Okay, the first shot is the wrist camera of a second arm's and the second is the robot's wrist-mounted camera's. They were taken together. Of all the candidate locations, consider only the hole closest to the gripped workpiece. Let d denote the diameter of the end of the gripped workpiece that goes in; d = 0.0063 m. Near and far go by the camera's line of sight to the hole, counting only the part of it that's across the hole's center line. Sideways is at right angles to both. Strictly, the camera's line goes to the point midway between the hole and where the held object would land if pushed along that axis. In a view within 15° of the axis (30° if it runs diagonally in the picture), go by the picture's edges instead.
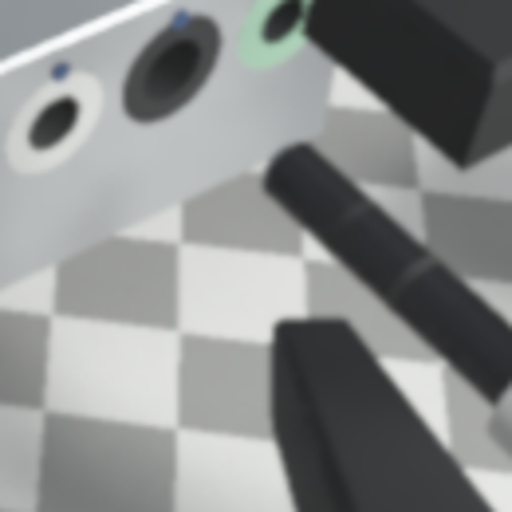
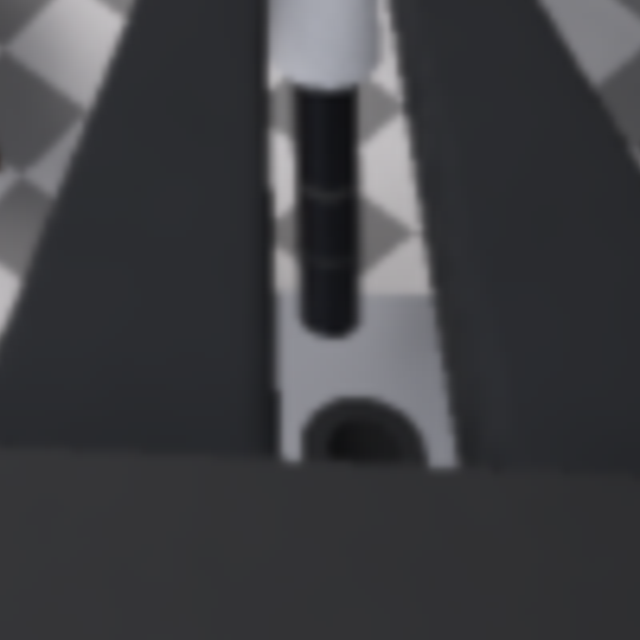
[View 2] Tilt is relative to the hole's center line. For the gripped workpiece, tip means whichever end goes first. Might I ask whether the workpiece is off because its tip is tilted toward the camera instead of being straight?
Yes
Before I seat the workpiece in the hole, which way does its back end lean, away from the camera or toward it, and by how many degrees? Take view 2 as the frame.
Away from the camera, by 5.1 degrees.
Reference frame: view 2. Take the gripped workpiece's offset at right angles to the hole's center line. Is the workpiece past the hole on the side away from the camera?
Yes
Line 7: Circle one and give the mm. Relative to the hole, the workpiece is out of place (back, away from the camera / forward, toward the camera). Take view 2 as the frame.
Back, away from the camera, 3.6 mm
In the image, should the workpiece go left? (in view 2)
No
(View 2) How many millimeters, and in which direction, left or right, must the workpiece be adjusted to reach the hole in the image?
3.1 mm, right
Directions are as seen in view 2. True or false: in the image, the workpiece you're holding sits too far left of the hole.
True
